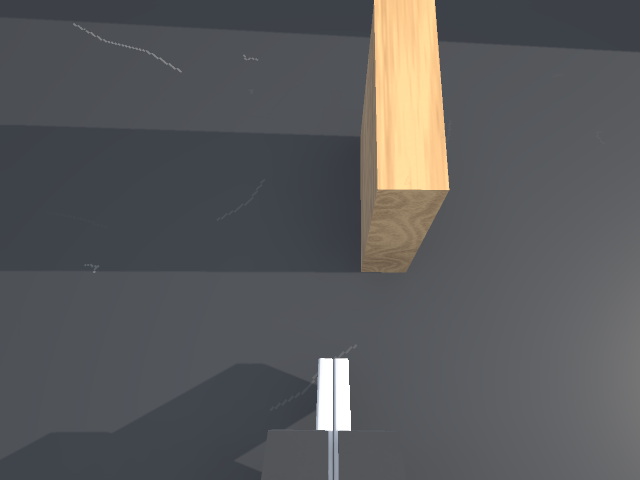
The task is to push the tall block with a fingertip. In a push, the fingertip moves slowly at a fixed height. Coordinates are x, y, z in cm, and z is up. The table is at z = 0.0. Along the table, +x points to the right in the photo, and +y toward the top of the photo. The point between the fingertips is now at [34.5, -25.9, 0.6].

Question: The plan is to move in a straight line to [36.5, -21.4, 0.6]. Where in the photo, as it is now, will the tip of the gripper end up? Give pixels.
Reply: [394, 231]

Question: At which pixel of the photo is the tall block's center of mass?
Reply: [392, 156]

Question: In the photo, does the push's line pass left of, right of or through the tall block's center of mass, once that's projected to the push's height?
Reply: Right of it

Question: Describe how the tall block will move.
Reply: It slides, and turns counterclockwise by about 5° (seen from above).
